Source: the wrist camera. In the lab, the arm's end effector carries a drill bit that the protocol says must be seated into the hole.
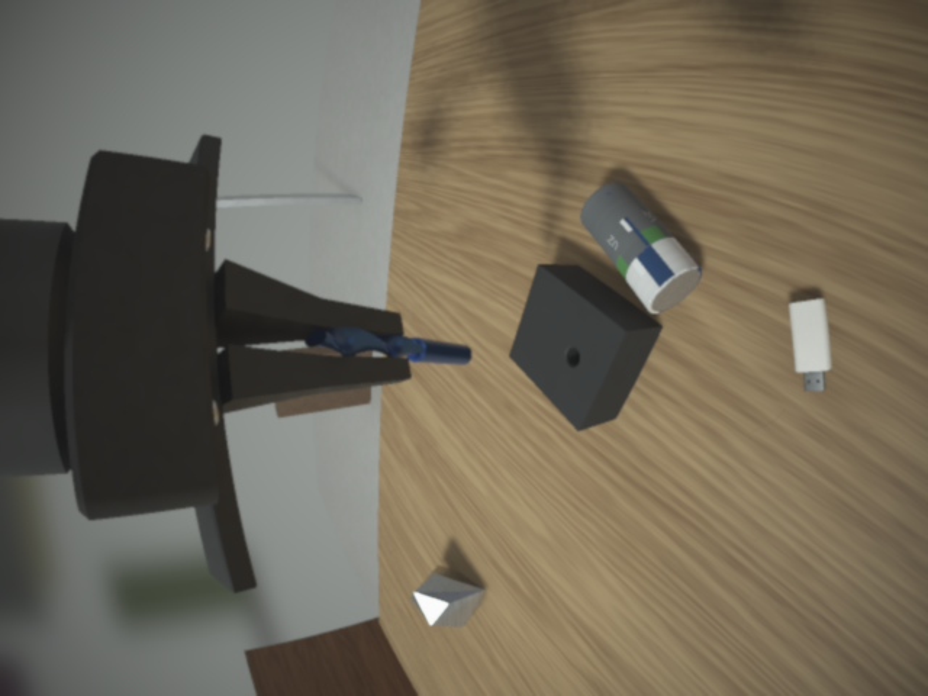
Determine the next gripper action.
Tilt the drill bit's rear end 6° toward the bottom of the picture and 33° to the far side, pivoting on its leading end. Shift the drill bit 7.4 mm toward the bottom of the picture and 11.4 mm to the near side. Then push it straight in.
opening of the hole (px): (572,357)
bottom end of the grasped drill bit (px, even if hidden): (463,354)
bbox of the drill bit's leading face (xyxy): [456, 346, 471, 363]
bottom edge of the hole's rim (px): (573,366)
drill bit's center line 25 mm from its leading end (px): (429,351)
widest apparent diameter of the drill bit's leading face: 17 px
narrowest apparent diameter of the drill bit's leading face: 15 px
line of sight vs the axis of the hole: 46°
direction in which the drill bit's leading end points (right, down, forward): [0.46, 0.06, 0.89]
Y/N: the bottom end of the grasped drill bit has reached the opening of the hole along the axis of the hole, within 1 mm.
no
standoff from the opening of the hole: 46.3 mm
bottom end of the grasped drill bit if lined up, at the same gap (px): (482,372)
